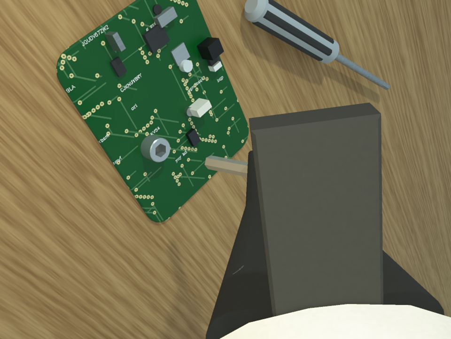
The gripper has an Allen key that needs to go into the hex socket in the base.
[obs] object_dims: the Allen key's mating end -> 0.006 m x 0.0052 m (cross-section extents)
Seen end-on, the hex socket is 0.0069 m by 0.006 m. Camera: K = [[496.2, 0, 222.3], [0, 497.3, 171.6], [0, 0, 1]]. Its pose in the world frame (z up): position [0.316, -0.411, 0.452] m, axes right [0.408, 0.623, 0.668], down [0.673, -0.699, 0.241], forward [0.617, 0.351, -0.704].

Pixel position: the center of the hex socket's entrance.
[160, 150]
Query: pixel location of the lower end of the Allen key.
[208, 162]
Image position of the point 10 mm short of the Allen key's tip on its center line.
[226, 165]
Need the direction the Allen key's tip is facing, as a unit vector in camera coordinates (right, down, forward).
[-0.75, -0.16, 0.64]
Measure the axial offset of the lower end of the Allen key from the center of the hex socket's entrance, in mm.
30.4
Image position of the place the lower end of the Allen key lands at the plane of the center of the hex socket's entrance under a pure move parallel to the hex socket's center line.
[167, 147]
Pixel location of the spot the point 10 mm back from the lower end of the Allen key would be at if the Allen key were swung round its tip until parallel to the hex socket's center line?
[224, 167]
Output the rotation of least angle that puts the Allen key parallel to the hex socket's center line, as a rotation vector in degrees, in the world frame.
[8, -1, 0]
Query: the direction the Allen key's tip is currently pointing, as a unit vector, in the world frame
[-0.02, -0.13, -0.99]
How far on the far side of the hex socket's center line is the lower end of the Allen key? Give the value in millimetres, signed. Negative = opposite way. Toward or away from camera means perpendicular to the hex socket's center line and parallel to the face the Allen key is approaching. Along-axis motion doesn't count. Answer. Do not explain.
3.2
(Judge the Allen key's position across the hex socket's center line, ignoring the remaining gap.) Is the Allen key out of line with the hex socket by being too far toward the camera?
No
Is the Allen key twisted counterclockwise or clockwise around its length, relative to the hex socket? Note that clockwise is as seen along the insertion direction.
clockwise
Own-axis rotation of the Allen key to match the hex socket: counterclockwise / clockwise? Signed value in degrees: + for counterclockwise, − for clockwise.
20
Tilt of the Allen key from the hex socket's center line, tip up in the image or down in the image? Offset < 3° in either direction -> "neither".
down
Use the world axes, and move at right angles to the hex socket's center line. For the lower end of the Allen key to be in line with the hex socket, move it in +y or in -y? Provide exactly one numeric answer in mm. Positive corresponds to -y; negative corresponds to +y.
3.6
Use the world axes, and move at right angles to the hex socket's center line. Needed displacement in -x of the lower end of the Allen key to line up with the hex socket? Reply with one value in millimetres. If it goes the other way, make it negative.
1.6
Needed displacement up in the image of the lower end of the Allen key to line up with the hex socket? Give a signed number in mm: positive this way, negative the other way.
-2.4
